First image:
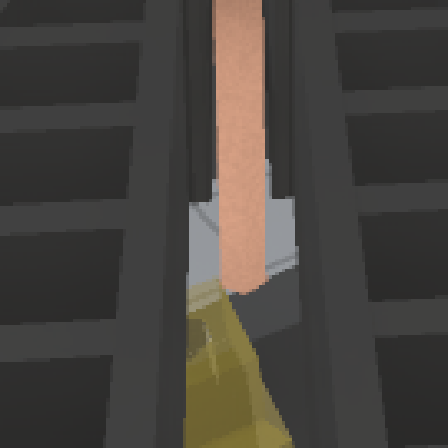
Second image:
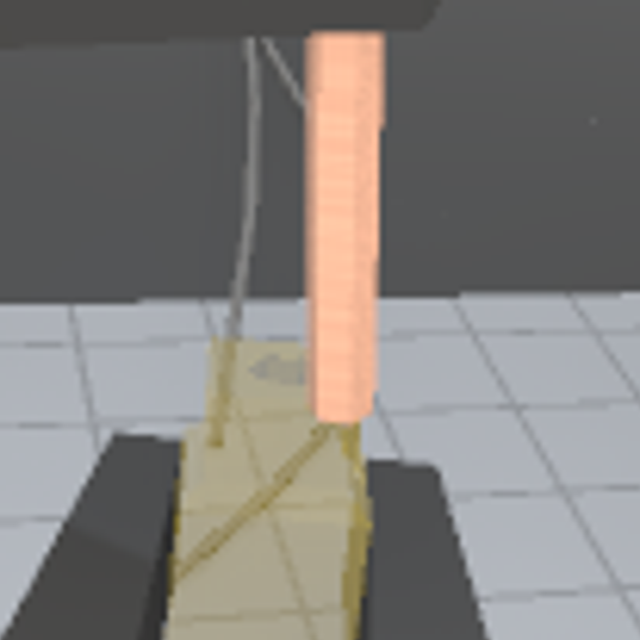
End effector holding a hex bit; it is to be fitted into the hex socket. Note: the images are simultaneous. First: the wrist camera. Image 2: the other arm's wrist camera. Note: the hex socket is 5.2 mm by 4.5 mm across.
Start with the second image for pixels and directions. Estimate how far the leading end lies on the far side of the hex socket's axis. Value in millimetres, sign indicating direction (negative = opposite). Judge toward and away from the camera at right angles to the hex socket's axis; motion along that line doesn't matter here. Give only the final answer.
-6.6
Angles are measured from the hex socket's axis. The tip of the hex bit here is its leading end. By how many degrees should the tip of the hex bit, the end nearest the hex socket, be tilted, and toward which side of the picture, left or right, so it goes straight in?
5° to the left
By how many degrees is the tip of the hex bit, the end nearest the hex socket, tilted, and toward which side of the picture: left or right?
5° to the right
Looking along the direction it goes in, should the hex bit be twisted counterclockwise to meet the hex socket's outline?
Yes.
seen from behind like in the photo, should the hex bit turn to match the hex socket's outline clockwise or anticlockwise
anticlockwise
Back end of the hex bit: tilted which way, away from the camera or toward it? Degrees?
Toward the camera, 5°
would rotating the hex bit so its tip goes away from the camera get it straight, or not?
no
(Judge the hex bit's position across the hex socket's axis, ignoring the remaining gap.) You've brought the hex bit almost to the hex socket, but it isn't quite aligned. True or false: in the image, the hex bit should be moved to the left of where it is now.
True
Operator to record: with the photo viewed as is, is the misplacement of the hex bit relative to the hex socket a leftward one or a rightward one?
Rightward
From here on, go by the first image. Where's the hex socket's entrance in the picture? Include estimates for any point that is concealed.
(182, 337)
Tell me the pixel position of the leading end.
(243, 277)
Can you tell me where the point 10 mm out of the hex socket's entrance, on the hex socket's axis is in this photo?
(165, 242)
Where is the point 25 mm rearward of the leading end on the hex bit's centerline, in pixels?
(238, 47)
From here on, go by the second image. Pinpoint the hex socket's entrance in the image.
(284, 369)
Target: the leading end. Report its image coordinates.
(340, 410)
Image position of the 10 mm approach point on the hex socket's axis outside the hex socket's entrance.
(298, 238)
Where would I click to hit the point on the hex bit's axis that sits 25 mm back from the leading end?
(345, 55)
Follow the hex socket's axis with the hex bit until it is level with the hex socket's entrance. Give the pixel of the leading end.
(339, 416)
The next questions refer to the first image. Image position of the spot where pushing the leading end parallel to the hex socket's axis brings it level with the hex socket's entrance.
(243, 280)
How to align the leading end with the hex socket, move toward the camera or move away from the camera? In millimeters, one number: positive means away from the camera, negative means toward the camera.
-4.9
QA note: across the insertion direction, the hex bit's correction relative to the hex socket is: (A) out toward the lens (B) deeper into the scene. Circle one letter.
A
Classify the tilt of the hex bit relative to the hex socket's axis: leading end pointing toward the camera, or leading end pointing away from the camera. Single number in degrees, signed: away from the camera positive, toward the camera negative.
5
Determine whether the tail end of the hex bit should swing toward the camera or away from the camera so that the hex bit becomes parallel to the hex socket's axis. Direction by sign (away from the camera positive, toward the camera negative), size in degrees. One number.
5
